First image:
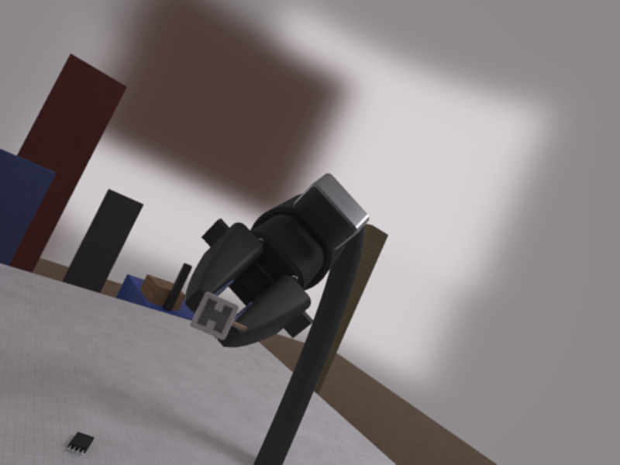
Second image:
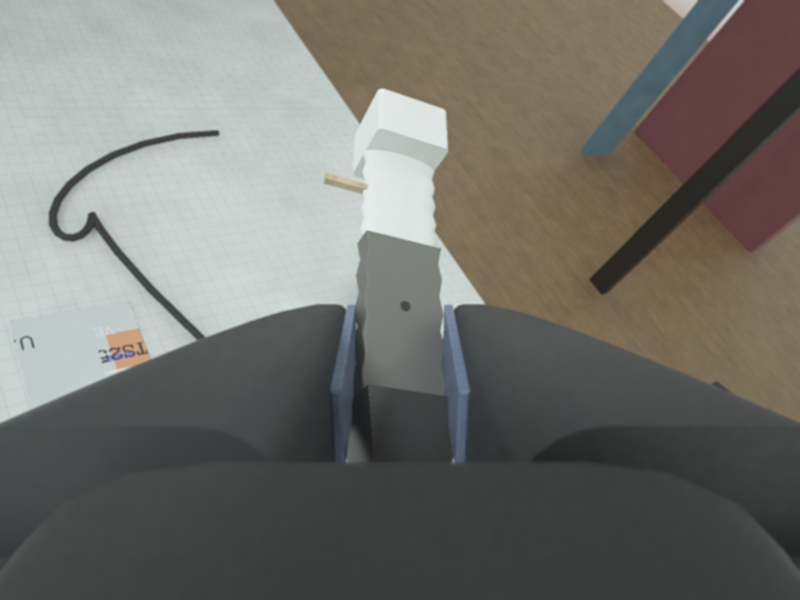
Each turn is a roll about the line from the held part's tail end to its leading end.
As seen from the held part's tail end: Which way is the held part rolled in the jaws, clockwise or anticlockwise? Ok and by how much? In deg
clockwise, 24 degrees

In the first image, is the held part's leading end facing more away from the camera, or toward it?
toward

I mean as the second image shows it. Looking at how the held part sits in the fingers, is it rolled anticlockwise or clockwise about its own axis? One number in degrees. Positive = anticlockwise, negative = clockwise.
-24

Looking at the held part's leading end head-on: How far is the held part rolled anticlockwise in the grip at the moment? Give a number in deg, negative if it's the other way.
24
